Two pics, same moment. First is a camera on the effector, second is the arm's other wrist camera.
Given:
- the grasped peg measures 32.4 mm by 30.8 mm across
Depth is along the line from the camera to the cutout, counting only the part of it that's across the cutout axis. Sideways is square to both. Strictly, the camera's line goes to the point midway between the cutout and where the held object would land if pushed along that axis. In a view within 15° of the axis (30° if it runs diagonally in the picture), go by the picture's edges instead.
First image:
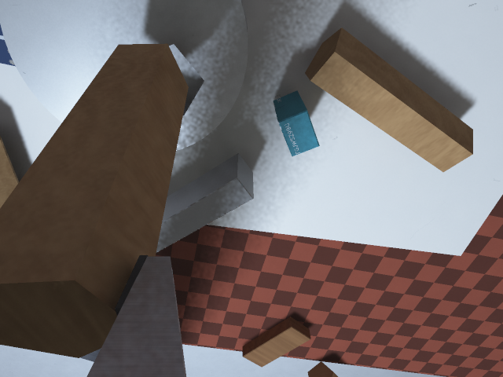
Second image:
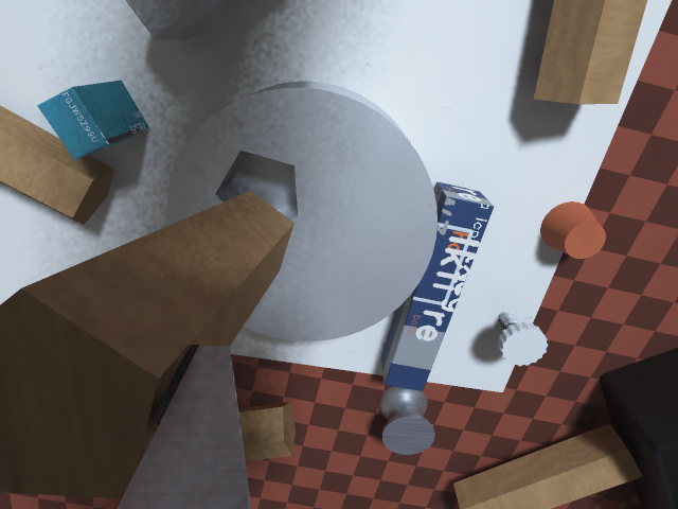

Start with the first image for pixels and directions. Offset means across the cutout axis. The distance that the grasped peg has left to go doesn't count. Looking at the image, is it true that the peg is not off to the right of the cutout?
Yes

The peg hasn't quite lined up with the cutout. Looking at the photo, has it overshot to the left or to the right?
It has overshot to the left.

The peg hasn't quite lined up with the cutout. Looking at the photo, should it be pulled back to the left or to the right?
It should be pulled back to the right.

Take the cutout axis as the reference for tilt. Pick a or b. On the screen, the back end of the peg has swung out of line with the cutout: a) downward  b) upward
a

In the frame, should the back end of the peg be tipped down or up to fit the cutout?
up

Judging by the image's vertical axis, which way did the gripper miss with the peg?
Up

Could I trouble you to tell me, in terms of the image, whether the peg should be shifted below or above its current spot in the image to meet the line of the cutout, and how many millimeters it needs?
Below, 8.6 mm

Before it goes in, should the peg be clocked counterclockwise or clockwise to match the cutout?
counterclockwise

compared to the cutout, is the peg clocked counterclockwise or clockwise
clockwise

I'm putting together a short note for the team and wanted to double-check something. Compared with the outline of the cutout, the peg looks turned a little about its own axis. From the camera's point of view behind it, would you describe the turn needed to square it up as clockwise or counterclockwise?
Counterclockwise

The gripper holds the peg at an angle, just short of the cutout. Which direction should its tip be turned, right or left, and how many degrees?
Right, 3 degrees

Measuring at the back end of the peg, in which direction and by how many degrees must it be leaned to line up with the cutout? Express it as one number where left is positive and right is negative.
+3°
